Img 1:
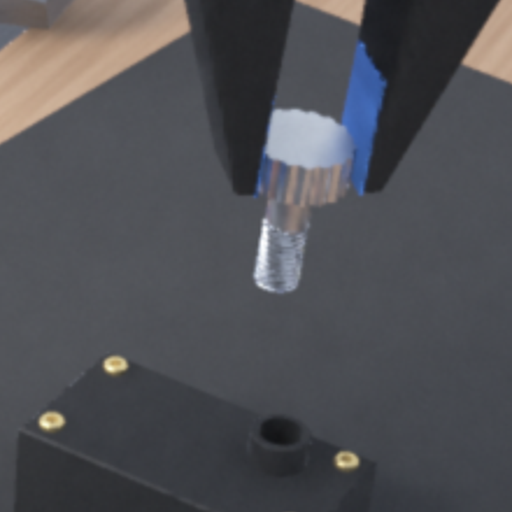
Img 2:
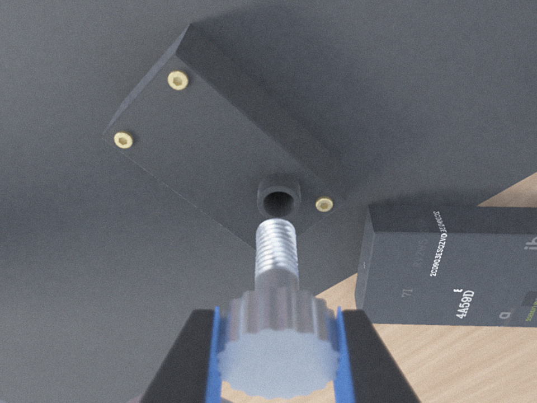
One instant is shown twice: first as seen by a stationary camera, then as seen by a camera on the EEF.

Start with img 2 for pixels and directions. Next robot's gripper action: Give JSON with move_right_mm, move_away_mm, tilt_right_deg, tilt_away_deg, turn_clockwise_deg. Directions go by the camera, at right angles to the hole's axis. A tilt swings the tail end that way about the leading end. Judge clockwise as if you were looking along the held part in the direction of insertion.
{"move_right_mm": 0.6, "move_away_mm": 15.1, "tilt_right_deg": -2, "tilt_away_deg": -2, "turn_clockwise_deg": 0}
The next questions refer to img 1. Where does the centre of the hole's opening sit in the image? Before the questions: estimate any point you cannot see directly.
x=280, y=431
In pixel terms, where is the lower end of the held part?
x=275, y=281
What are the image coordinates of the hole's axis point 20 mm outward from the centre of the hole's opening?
x=290, y=360
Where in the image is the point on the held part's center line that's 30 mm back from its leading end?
x=296, y=168
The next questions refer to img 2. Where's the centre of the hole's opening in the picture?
x=278, y=204
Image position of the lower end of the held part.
x=275, y=232
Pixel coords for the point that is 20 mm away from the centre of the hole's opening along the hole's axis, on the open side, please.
x=277, y=246
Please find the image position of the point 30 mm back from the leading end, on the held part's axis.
x=277, y=333
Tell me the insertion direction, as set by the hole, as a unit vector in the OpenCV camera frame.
[0.03, -0.60, 0.80]
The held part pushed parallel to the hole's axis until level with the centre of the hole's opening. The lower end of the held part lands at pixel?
x=277, y=164
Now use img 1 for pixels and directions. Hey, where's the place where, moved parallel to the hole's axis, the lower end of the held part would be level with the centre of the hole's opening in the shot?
x=260, y=392
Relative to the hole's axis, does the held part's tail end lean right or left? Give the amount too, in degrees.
Right, 2°
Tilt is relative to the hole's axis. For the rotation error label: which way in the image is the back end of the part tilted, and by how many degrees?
Right, 2°
